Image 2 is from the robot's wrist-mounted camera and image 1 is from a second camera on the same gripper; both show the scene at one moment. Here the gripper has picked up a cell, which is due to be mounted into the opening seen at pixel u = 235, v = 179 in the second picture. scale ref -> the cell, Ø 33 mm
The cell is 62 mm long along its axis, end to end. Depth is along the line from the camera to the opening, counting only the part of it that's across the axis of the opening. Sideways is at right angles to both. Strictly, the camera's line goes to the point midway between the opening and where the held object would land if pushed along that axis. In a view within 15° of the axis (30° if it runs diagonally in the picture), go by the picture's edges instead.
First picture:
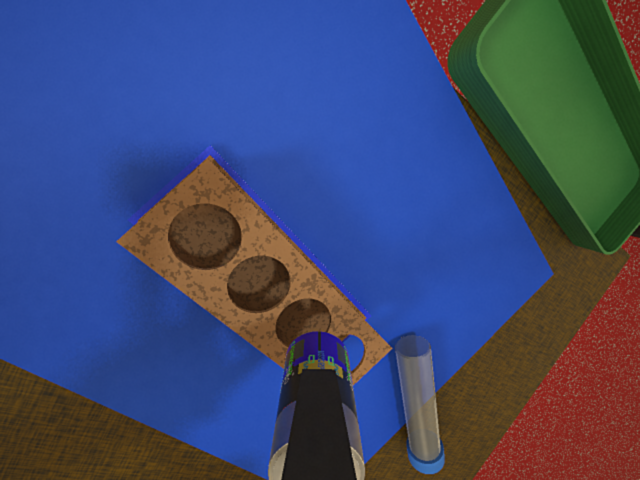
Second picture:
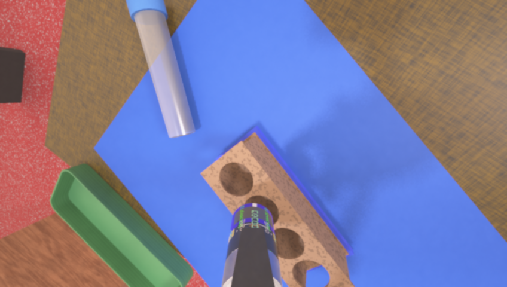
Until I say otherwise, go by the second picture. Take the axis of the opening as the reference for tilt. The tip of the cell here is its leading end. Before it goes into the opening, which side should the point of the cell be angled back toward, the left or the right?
It should be angled back toward the right.
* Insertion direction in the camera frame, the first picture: [-0.30, -0.29, 0.91]
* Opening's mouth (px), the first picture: (341, 357)
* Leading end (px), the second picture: (252, 220)
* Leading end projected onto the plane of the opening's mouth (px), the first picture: (305, 333)
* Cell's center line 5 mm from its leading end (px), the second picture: (252, 224)
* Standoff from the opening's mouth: 23.4 mm
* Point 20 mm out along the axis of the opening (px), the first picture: (353, 379)
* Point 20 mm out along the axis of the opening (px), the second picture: (226, 189)
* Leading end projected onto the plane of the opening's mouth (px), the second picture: (259, 205)
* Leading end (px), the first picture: (317, 358)
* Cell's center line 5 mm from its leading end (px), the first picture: (317, 364)
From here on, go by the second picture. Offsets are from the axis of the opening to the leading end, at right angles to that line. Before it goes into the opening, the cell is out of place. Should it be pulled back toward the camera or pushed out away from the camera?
Pulled back
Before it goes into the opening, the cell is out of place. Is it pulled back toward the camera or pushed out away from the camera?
Pushed out
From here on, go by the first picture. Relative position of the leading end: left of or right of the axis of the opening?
Left
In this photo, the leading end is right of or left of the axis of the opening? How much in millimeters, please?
Left, 12.4 mm
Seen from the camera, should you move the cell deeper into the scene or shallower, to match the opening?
Deeper
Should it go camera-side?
No.
